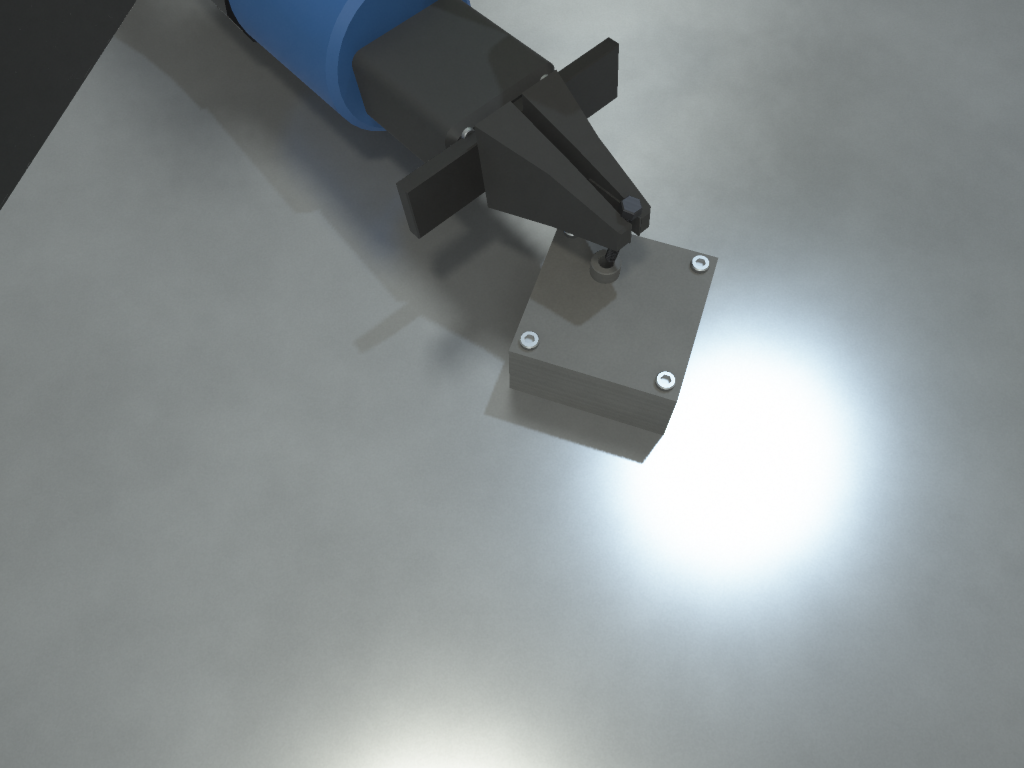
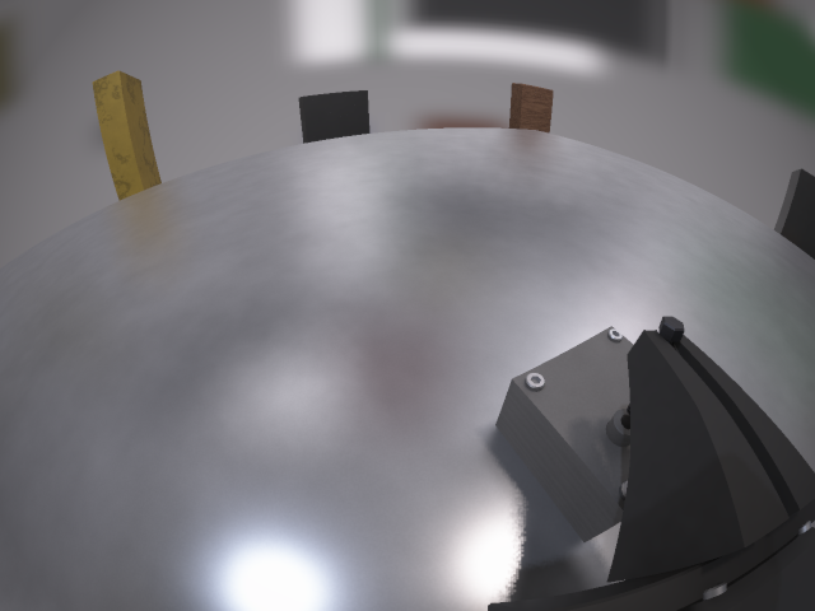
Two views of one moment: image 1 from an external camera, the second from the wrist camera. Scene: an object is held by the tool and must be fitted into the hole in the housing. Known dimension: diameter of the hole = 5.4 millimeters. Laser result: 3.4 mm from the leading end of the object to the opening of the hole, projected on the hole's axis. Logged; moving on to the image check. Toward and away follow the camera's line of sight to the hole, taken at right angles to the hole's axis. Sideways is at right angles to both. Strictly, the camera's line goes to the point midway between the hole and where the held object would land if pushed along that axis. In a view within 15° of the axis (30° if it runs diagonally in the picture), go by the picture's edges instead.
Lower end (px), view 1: [610, 257]
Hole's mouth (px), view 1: [606, 261]
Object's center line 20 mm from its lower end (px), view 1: [623, 224]
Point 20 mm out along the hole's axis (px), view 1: [612, 225]
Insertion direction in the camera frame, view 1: [0.01, 0.44, 0.90]
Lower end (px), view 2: [631, 412]
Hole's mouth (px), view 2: [628, 422]
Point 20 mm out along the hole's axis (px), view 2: [661, 378]
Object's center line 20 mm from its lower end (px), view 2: [658, 359]
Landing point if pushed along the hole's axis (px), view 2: [626, 418]
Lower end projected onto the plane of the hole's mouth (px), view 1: [609, 263]
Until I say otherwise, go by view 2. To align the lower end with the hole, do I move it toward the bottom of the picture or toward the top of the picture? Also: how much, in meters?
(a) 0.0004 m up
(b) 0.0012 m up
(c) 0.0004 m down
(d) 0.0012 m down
d
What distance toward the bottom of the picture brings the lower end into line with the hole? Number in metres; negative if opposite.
+0.0012
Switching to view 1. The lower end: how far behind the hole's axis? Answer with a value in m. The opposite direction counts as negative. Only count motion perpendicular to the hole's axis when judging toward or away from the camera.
-0.0006
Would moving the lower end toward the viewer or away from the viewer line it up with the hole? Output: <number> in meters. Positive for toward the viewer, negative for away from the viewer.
-0.0006
